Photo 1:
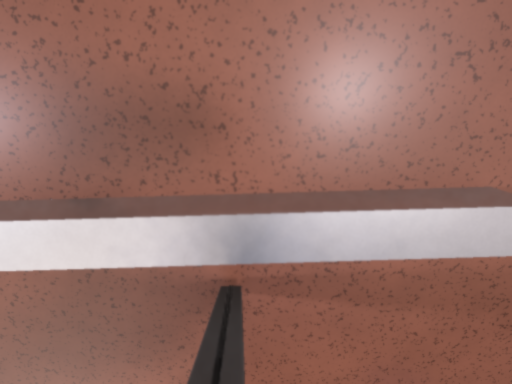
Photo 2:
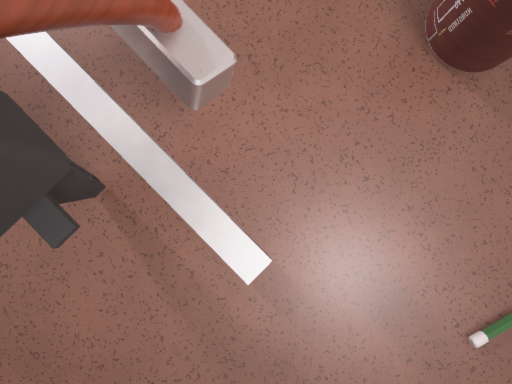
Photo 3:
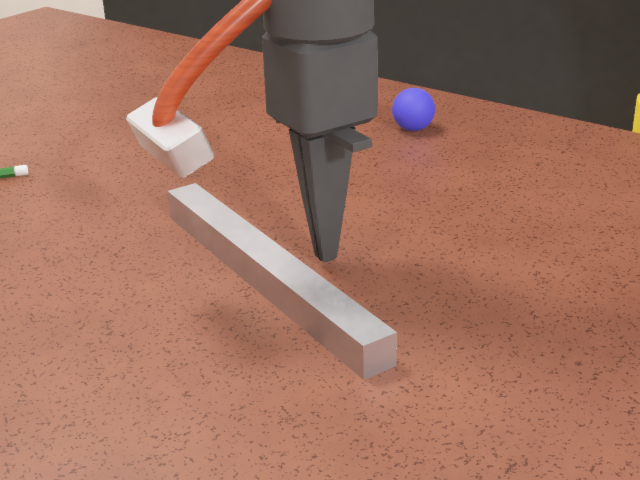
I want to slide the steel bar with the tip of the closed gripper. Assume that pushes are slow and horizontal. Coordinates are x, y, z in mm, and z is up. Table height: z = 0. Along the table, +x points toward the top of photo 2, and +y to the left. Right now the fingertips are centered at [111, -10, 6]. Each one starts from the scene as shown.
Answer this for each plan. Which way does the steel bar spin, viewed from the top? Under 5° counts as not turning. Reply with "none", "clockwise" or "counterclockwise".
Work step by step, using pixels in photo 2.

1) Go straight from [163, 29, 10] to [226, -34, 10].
Center of mass: [139, 148]
Path: [45, 119] to [129, 40]
Looking along the push, its line passes 68 mm left of the center of mass.
Pushing on the left turns it clockwise.
Answer: clockwise

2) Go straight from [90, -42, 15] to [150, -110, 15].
Center of mass: [139, 148]
Path: [133, 214] to [225, 135]
Looking along the push, its line passes 36 mm right of the center of mass.
Pushing on the right turns it counterclockwise.
Answer: counterclockwise

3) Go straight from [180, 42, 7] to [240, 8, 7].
Center of mass: [139, 148]
Path: [31, 99] to [77, 25]
Looking along the push, its line passes 96 mm left of the center of mass.
Pushing on the left turns it clockwise.
Answer: clockwise

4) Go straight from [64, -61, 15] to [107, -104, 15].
Center of mass: [139, 148]
Path: [158, 249] to [216, 191]
Looking along the push, its line passes 65 mm right of the center of mass.
Pushing on the right turns it counterclockwise.
Answer: counterclockwise

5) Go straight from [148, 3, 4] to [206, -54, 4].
Center of mass: [139, 148]
Path: [81, 140] to [156, 69]
Looking along the push, its line passes 40 mm left of the center of mass.
Pushing on the left turns it clockwise.
Answer: clockwise
